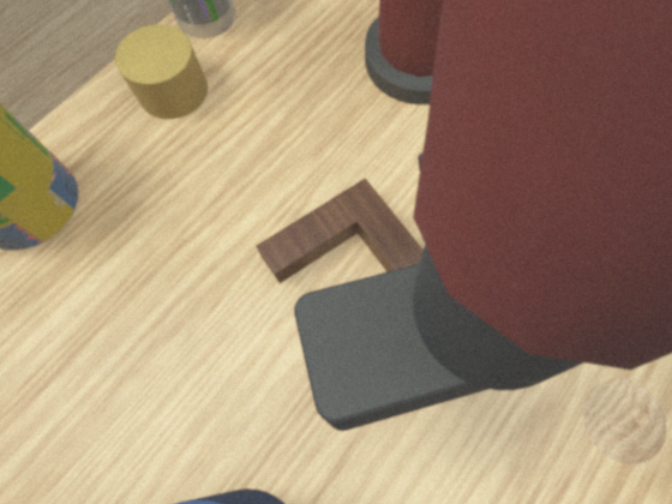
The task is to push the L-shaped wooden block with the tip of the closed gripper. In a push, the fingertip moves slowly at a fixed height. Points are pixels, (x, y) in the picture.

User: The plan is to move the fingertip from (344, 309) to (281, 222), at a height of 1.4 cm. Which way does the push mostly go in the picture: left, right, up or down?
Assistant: up

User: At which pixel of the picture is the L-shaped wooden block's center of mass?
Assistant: (359, 243)

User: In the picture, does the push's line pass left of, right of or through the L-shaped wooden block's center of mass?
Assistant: Left of it

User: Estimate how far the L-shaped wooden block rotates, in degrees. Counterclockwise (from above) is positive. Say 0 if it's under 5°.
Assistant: -29
